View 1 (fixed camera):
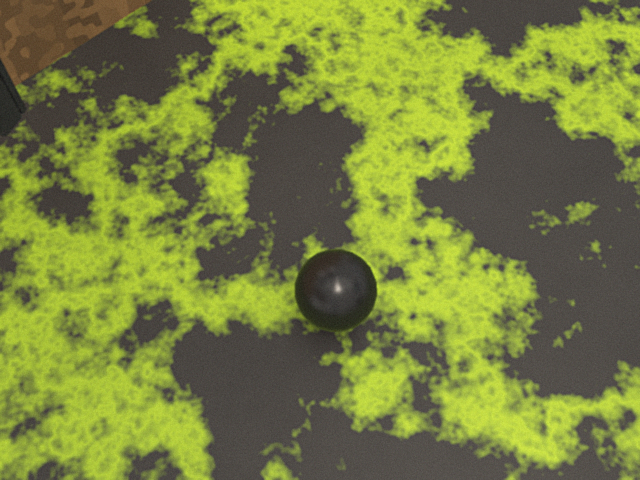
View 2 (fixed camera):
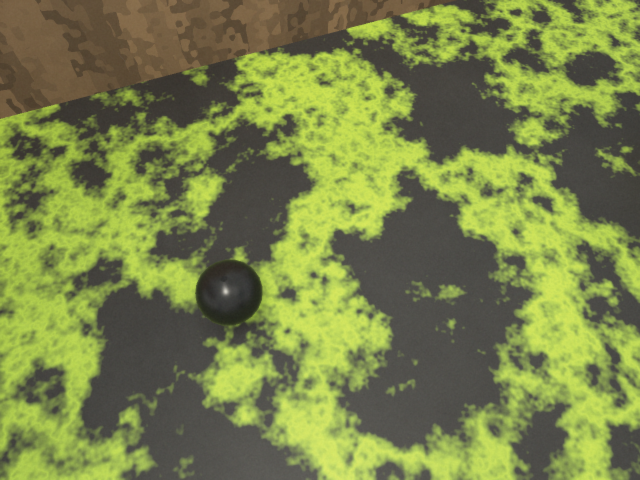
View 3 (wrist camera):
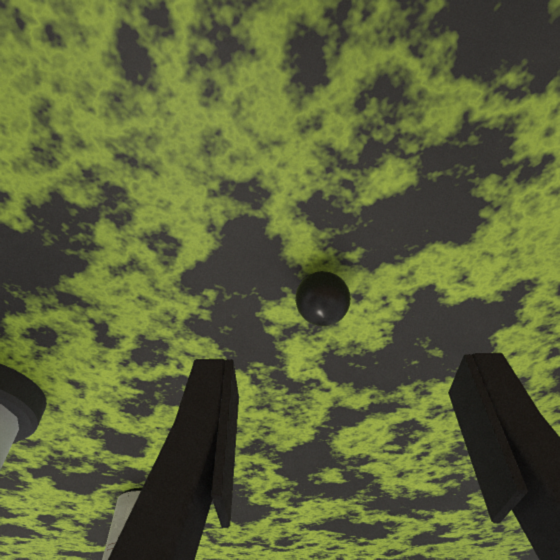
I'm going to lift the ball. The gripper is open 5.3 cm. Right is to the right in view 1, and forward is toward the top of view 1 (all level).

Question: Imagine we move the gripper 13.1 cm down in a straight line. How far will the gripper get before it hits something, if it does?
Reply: About 12.2 cm
